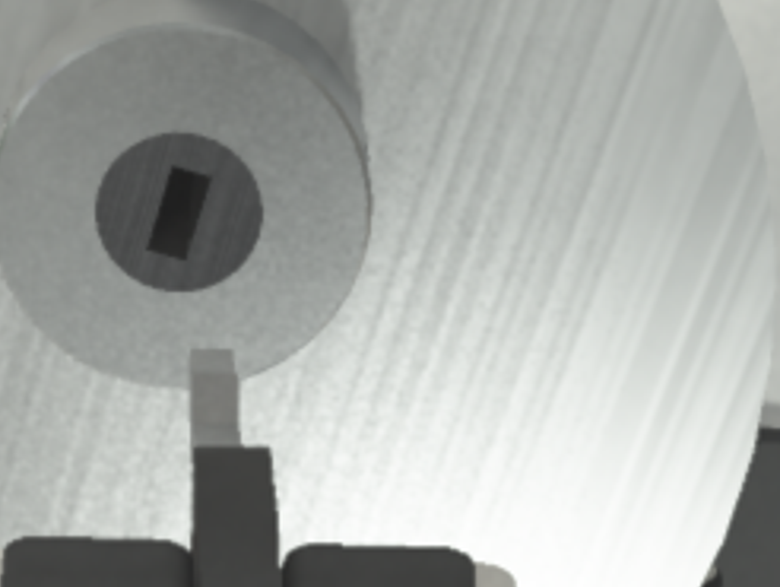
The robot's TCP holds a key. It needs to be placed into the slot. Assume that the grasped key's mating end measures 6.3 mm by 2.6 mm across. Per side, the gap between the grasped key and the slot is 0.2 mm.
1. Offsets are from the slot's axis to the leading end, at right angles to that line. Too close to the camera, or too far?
Too close.
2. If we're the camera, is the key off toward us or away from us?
toward us
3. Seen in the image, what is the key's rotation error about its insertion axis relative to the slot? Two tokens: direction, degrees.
anticlockwise 15.5
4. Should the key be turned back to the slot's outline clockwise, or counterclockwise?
clockwise
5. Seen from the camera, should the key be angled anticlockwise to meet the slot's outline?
No
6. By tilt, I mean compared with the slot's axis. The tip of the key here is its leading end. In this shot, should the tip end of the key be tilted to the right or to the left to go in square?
It should be tilted to the right.
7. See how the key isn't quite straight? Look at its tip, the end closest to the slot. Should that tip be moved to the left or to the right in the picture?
Right
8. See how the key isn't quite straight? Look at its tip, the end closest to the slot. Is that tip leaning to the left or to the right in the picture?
Left
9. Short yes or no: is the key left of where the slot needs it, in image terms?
No
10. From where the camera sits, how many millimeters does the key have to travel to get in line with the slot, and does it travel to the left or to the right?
2.8 mm, to the left
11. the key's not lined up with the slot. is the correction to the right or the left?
to the left
